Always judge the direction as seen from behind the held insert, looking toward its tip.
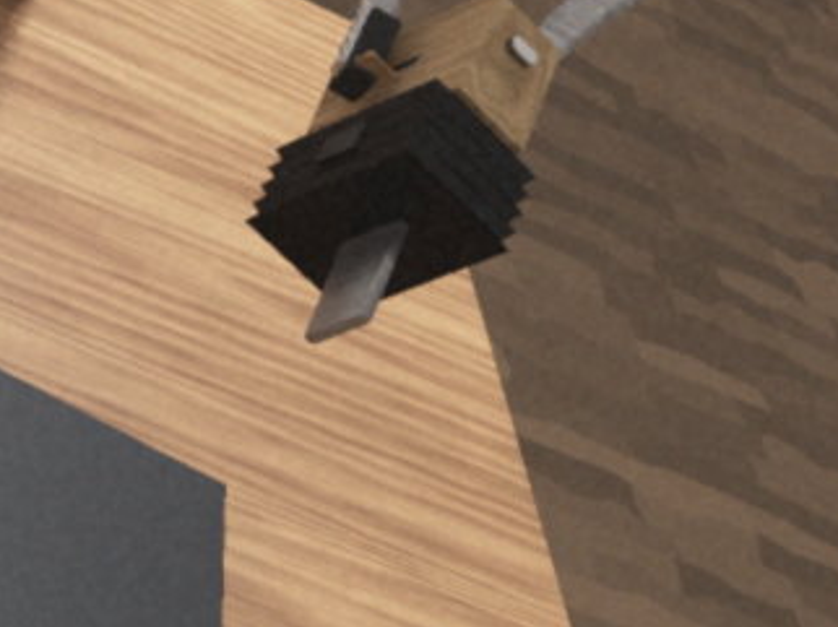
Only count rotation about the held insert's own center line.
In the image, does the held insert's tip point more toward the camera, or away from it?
Toward
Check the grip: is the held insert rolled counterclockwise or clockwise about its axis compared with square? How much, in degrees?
Counterclockwise, 20°
